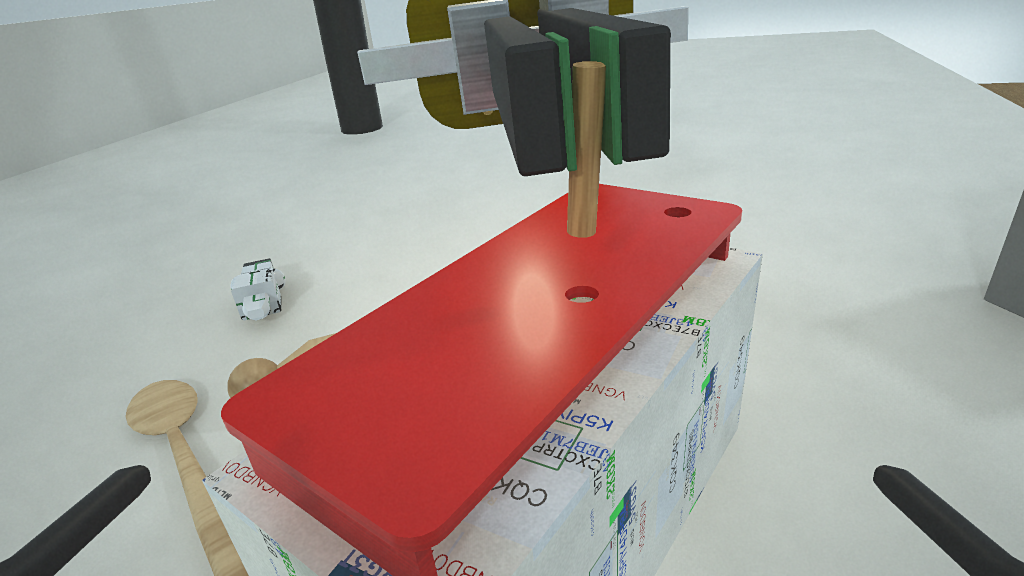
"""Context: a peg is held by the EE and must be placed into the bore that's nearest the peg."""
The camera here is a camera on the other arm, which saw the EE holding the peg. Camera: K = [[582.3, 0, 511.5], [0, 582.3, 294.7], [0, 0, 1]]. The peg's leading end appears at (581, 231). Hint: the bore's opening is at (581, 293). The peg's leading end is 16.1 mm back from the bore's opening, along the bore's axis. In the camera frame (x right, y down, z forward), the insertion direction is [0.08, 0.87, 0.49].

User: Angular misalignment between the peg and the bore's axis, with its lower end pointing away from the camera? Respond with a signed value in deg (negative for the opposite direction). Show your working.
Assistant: If it were straight, the peg would be seen about 66° from end-on
It's seen about 64° from end-on
Its back end leans 66 - 64 = 2° toward the camera, so its lower end points away from the camera
Answer: 2
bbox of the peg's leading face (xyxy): [566, 224, 595, 237]
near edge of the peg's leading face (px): (581, 237)
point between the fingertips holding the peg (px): (592, 105)
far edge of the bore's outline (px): (581, 285)
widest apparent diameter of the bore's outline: 34 px
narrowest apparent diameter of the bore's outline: 17 px
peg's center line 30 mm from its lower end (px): (588, 90)
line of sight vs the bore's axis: 60°
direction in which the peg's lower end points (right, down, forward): [0.02, 0.85, 0.53]
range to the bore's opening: 13.7 cm
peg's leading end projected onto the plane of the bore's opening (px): (583, 294)
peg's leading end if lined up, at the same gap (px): (580, 230)
